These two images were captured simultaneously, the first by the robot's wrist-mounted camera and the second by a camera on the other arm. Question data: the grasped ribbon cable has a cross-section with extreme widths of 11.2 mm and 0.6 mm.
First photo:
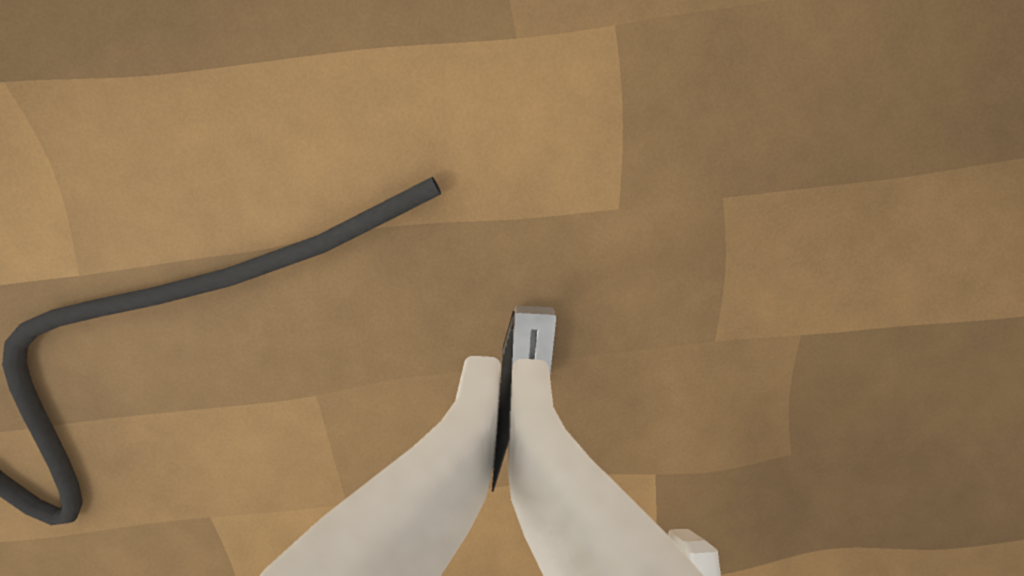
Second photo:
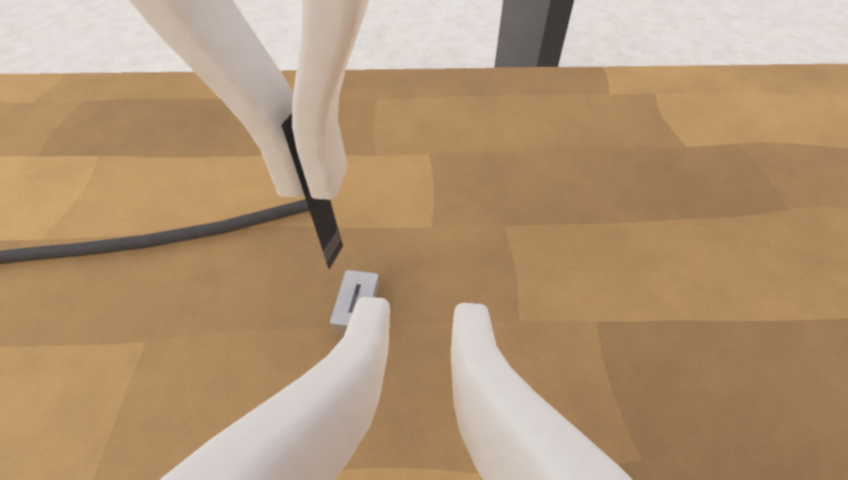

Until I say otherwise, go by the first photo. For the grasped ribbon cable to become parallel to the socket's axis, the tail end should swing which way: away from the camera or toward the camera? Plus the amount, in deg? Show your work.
Leading end at [508, 328]
50 mm back along its center line: [502, 431]
If it were straight, that would be at [514, 433]
The difference has a component of 2.9 px toward the camera
At about 4.53 px/mm, that's 2.9 / 4.53 = 0.6 mm
Its tail end leans asin(0.6 / 50) = 1° that way, so its leading end points away from the camera
Answer: 1° away
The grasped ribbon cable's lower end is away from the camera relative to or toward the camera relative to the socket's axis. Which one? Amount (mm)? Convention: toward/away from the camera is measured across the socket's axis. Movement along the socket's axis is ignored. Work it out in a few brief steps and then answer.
The first photo: leading end at [508, 328], socket at [533, 348]
The second photo: leading end at [335, 257], socket at [354, 297]
Let g be the gap along the axis, d the offset away from the first photo's camera, and s the offset to the right in the first photo
s ≈ -6.5 mm
In the first photo it looks -6.5 mm out along the axis: 0.44 g + 0.9 d + 0.04 s = -6.5
In the second photo it looks 15.5 mm out along the axis: 0.56 g - 0.81 d - 0.19 s = 15.5
Solving: g = 9.0 mm, d = -11.4 mm
Answer: 11.4 mm toward
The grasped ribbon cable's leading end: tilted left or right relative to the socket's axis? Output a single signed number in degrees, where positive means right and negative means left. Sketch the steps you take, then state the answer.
Leading end at [508, 328]
50 mm back along its center line: [502, 431]
If it were straight, that would be at [514, 433]
The difference has a component of 11.9 px left
At about 5.3 px/mm, that's 11.9 / 5.3 = 2.2 mm
Its tail end leans asin(2.2 / 50) = 3° that way, so its leading end points right
Answer: 3
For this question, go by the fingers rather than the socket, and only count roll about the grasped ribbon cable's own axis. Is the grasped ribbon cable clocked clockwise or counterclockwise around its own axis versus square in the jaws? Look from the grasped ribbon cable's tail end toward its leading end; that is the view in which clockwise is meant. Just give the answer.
clockwise
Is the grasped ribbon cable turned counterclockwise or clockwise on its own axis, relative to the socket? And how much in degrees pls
11° clockwise
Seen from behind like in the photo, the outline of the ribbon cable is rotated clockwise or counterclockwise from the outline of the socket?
clockwise
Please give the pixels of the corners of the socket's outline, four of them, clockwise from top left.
[531, 330], [537, 330], [534, 366], [528, 366]
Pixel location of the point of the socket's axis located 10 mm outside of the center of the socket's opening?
[535, 363]
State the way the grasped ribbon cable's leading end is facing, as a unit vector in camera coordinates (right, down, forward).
[0.02, -0.32, 0.95]
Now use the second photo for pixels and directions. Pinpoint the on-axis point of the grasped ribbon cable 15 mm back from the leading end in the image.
[327, 229]
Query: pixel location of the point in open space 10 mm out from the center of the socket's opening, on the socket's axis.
[351, 281]
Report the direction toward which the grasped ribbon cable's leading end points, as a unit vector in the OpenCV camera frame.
[0.04, 0.65, 0.76]
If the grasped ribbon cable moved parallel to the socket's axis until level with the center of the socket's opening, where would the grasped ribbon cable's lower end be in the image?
[339, 272]
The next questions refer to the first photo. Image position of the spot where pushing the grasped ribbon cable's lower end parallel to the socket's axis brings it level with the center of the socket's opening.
[508, 316]
